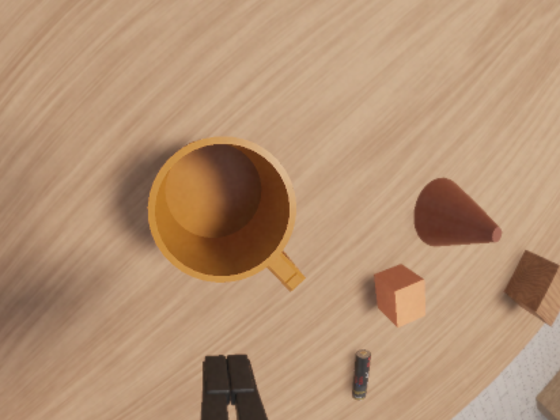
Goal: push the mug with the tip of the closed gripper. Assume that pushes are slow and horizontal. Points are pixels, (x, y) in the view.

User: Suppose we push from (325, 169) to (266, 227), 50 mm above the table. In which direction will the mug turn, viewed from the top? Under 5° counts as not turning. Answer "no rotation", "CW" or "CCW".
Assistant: CW
